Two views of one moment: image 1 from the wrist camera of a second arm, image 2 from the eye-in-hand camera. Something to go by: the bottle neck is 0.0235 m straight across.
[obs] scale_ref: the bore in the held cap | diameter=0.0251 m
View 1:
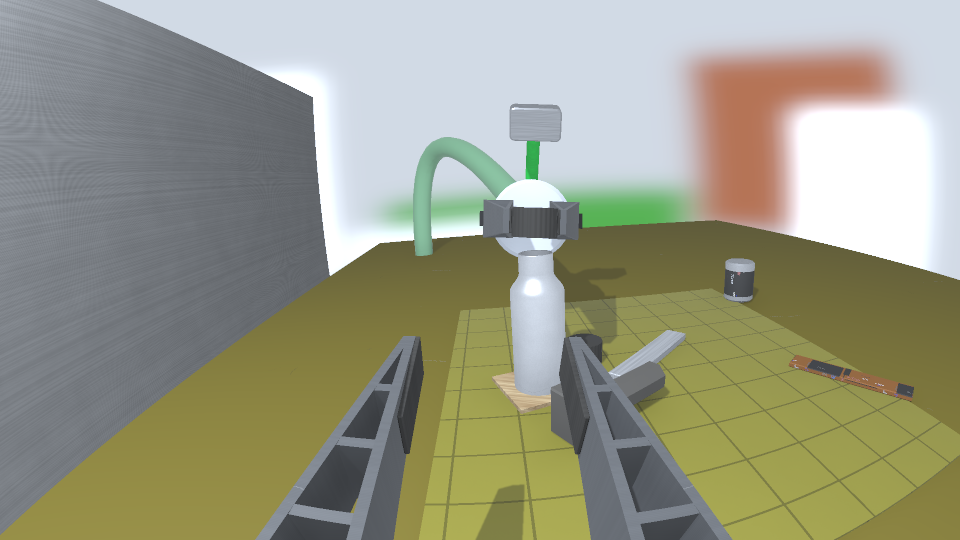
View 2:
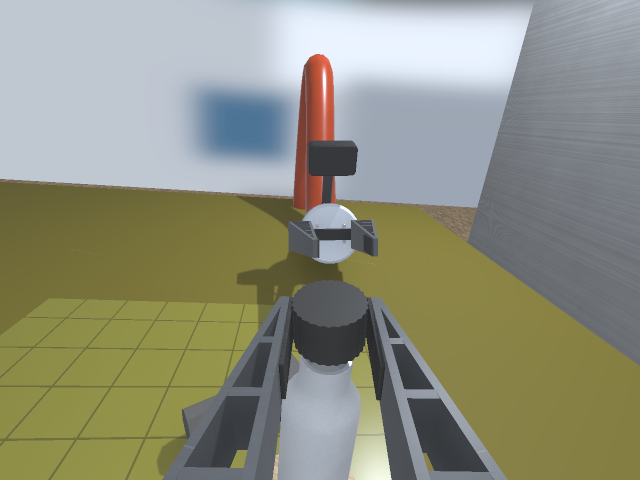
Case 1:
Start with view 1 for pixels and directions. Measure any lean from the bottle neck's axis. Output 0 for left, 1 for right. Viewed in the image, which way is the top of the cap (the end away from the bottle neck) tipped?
1
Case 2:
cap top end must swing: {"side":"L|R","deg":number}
{"side":"L","deg":5}
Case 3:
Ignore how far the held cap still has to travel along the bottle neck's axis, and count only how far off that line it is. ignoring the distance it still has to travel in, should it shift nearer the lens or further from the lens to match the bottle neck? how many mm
nearer the lens, 1 mm
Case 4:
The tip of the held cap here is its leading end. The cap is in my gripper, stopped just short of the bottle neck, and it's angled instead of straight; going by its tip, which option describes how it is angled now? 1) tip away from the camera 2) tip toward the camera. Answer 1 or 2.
2
